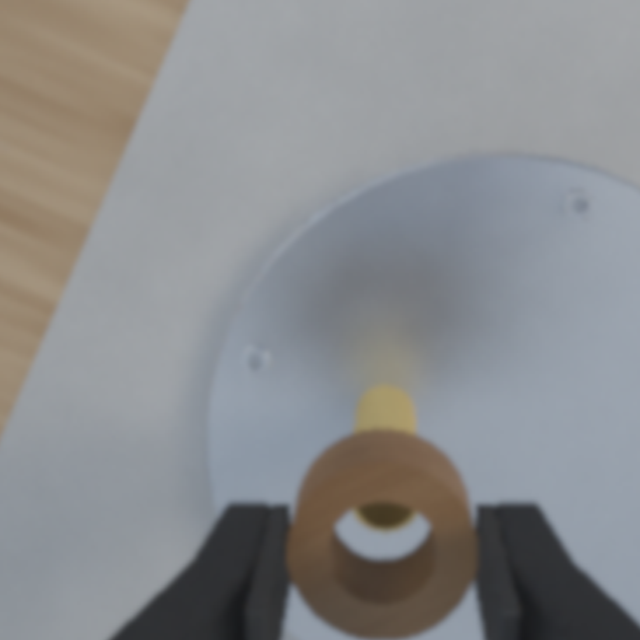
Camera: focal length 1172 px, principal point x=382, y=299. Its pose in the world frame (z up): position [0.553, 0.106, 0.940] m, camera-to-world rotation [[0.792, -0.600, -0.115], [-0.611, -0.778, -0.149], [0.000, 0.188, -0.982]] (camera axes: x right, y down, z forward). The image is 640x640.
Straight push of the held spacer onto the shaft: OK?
Yes. It's lined up and straight, so push it straight on.
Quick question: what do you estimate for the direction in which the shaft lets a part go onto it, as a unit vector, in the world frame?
[0.00, 0.00, -1.00]
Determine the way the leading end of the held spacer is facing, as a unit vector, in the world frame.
[0.00, 0.00, -1.00]
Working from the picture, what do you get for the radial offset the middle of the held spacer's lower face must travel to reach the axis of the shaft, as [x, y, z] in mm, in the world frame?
[0.1, -0.6, 0.0]
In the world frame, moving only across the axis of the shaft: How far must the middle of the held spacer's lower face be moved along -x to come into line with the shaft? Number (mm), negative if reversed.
-0.1
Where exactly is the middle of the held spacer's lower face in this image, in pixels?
x=382, y=511
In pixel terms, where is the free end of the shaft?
x=385, y=500
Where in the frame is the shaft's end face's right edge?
x=416, y=499
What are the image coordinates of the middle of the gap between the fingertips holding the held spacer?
x=382, y=545
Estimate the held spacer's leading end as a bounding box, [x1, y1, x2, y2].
[295, 427, 469, 593]
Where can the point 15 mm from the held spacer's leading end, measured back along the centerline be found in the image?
x=382, y=551
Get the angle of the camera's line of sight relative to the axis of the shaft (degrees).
21°
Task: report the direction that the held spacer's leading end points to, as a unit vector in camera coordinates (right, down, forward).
[0.00, -0.19, 0.98]
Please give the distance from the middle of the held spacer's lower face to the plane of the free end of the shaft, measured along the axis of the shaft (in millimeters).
6.1 mm
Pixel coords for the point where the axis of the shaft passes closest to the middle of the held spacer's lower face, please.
x=385, y=514
